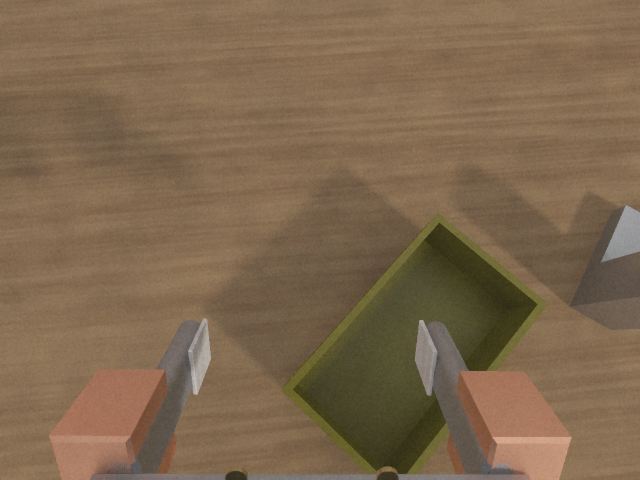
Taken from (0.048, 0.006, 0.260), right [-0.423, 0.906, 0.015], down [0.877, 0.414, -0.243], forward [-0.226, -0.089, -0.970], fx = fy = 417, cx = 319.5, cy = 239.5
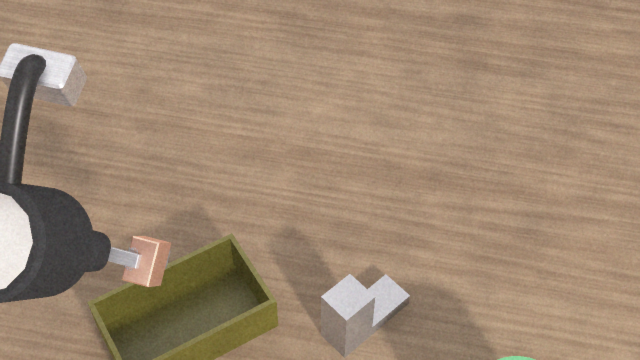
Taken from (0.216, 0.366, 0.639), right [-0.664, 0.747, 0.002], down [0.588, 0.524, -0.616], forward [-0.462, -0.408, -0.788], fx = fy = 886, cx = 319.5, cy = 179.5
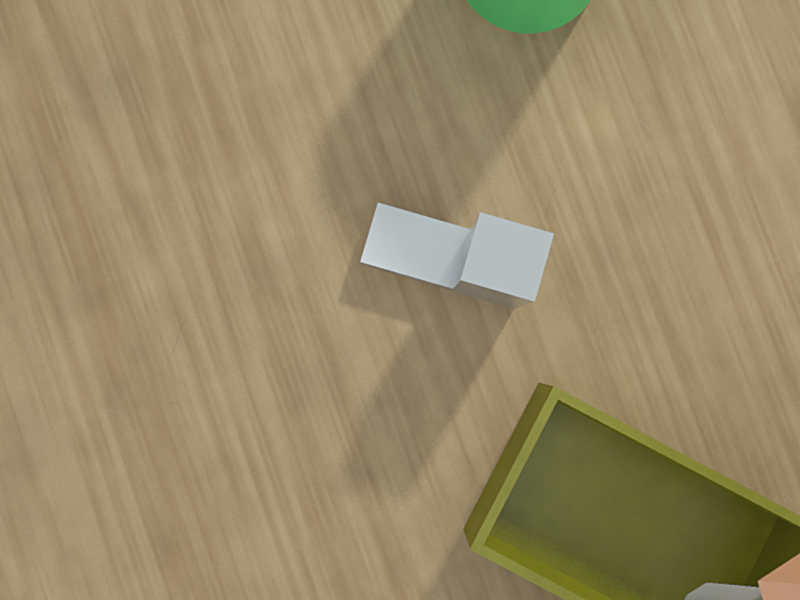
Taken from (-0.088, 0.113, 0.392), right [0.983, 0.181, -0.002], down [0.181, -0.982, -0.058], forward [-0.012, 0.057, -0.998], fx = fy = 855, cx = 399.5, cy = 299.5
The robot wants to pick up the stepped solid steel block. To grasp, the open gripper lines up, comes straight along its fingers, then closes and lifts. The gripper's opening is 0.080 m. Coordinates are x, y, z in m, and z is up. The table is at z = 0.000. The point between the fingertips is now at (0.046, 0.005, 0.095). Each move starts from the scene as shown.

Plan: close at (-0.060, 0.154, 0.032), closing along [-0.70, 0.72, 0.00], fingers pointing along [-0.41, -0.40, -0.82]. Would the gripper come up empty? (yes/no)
no

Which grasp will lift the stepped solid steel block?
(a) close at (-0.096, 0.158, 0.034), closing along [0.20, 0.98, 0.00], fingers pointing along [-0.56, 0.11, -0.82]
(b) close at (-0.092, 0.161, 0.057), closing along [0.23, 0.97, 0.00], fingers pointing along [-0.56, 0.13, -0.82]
(a)

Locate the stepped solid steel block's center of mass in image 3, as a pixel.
(478, 260)

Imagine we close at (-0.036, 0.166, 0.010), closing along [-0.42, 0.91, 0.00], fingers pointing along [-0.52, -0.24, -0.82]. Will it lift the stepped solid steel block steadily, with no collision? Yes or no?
No

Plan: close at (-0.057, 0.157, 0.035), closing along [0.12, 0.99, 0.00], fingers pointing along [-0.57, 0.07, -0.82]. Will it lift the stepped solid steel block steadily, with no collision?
Yes

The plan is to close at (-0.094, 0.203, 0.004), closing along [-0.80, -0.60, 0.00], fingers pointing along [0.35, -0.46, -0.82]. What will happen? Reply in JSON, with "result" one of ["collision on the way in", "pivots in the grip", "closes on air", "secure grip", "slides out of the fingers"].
{"result": "collision on the way in"}

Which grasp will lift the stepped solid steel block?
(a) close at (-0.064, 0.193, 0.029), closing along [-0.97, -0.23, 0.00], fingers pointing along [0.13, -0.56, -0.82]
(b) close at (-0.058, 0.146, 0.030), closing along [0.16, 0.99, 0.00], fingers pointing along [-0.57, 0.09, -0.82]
(b)

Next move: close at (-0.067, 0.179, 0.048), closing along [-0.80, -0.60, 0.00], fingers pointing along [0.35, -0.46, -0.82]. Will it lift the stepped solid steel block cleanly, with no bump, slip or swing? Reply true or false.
false
